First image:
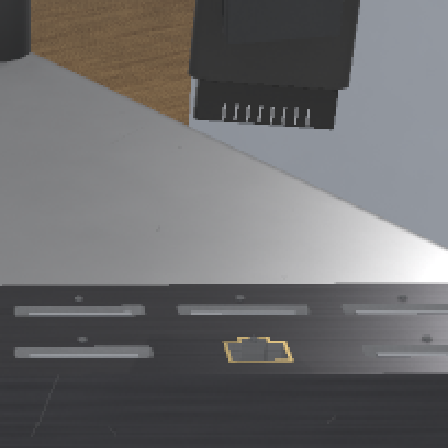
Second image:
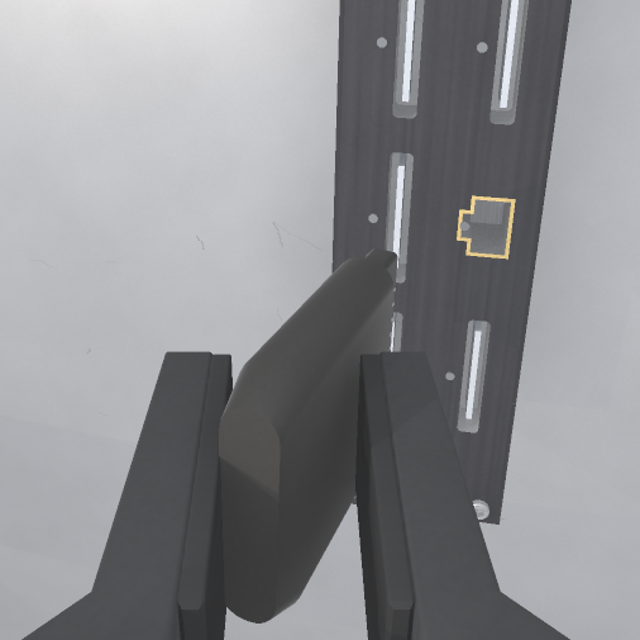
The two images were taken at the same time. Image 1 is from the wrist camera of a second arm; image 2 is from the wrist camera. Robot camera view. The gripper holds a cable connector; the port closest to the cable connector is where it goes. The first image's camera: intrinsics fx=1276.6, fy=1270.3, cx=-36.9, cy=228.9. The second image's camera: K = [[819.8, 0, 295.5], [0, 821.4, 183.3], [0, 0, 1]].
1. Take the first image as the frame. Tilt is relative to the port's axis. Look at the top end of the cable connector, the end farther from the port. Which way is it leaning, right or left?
Right

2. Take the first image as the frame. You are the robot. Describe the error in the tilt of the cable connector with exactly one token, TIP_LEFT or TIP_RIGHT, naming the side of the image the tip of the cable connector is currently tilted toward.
TIP_LEFT

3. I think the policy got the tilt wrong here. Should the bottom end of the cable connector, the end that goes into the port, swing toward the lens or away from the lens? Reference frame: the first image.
away

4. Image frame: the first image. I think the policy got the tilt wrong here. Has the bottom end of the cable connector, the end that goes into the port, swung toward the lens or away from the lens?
toward

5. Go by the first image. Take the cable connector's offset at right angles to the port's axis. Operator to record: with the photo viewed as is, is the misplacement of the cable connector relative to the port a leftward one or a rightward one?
Rightward

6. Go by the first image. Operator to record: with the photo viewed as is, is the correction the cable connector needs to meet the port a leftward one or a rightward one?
Leftward
